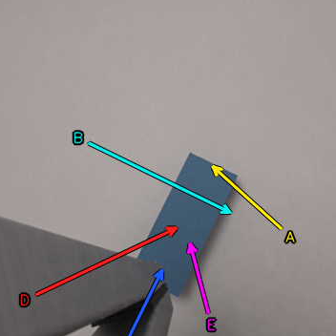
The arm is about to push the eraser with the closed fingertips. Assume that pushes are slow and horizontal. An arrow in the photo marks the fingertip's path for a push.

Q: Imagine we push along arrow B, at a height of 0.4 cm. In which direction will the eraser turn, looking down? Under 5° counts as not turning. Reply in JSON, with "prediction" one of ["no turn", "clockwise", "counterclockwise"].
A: {"prediction": "clockwise"}
